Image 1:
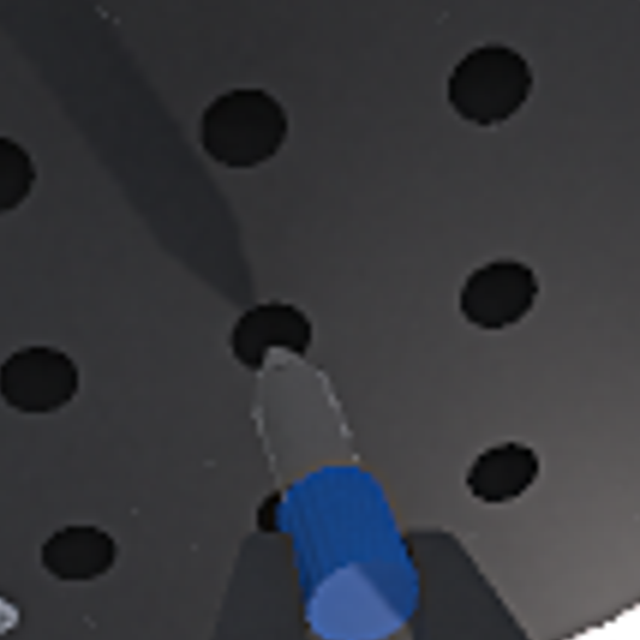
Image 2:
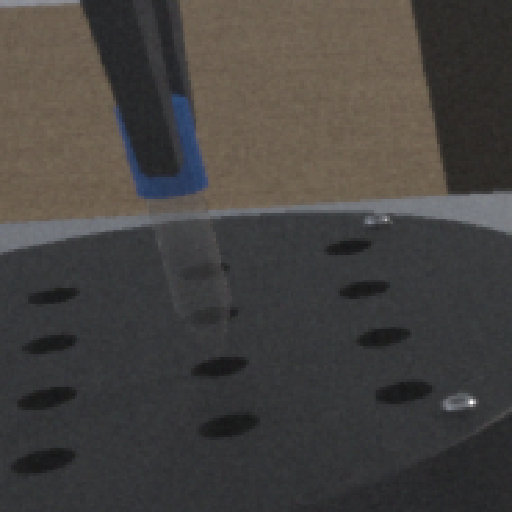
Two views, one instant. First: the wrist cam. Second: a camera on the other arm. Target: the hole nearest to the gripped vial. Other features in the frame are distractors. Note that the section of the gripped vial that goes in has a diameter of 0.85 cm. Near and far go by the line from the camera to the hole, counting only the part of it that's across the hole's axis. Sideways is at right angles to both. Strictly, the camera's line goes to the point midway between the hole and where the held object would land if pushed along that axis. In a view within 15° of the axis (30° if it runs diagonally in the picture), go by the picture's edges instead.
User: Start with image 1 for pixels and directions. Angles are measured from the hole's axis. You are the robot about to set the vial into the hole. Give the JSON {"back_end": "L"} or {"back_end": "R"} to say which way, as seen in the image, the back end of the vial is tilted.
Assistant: {"back_end": "R"}
